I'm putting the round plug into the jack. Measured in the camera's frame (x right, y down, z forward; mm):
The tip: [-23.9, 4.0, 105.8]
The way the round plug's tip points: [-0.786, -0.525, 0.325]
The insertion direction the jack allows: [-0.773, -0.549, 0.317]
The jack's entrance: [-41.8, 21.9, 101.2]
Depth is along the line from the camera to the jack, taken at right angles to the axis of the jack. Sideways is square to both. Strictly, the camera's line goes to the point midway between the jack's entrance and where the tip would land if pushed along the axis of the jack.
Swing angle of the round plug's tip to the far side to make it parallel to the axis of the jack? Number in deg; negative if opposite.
-1
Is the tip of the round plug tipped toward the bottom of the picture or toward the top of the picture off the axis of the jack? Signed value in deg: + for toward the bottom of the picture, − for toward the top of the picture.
1
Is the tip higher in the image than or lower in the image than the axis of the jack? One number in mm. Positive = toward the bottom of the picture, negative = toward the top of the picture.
-25.5
